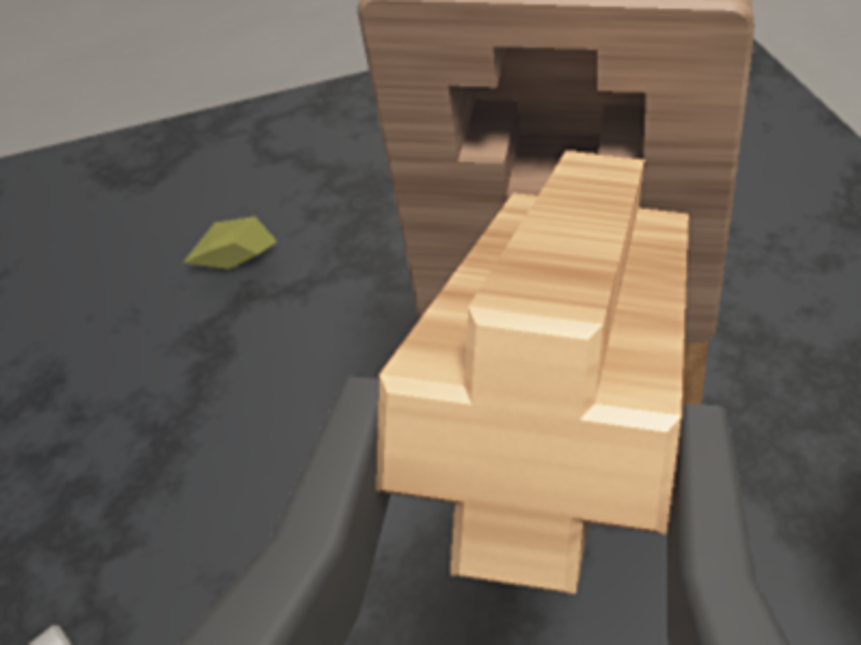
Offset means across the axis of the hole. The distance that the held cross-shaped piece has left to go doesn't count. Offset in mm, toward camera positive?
-11.4 mm

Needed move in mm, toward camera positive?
11.4 mm

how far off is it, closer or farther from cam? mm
farther, 11.4 mm

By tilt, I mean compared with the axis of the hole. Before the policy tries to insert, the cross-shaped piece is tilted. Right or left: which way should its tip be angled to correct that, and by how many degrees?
Left, 6.0 degrees

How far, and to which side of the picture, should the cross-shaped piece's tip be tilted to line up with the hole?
6.0° to the left

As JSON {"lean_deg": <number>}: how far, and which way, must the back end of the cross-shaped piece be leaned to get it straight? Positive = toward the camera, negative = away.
{"lean_deg": -26.1}

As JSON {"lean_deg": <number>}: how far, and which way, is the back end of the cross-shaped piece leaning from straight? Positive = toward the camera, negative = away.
{"lean_deg": 26.1}

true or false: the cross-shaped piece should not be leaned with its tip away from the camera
true

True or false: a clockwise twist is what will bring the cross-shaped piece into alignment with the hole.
False

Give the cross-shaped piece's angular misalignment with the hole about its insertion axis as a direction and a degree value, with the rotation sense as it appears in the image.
clockwise 3.2 deg

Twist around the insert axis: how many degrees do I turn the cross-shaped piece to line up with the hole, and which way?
3.2°, counterclockwise

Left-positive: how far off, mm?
-11.1 mm
